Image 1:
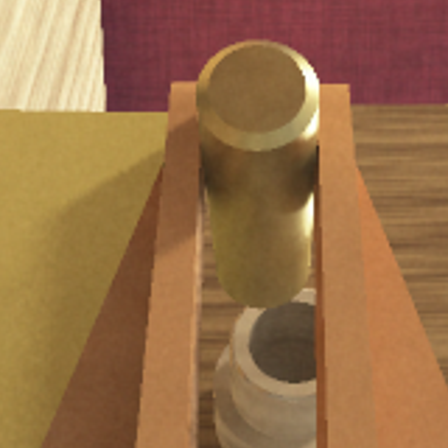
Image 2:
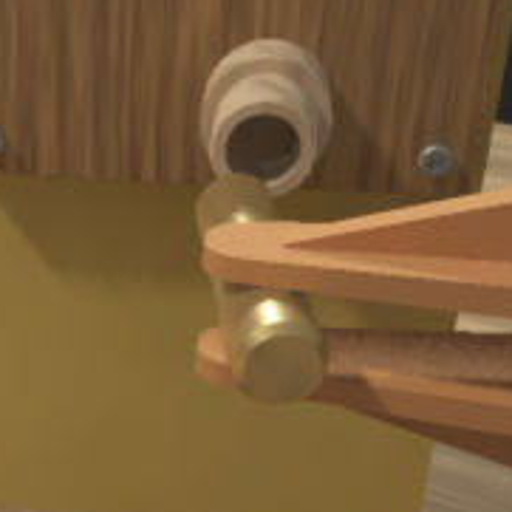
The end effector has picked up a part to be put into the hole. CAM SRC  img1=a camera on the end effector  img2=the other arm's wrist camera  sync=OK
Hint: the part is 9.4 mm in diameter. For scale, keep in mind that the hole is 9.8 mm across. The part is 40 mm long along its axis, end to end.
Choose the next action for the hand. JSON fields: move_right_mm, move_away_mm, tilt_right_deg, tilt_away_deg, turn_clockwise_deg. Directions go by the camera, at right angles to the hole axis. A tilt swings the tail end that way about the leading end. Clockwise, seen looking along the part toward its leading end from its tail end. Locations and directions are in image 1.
{"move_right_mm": 3.5, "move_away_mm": -2.9, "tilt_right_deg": 1, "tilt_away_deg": 9, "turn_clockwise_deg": 0}
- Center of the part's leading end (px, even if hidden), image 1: (263, 267)
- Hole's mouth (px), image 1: (294, 341)
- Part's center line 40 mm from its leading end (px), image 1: (257, 90)
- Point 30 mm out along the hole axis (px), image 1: (303, 194)
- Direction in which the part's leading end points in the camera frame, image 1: [0.05, 0.59, 0.81]
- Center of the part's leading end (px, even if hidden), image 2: (233, 206)
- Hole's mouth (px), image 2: (263, 151)
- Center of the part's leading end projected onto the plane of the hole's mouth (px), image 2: (237, 175)
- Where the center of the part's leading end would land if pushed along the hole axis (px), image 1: (262, 316)
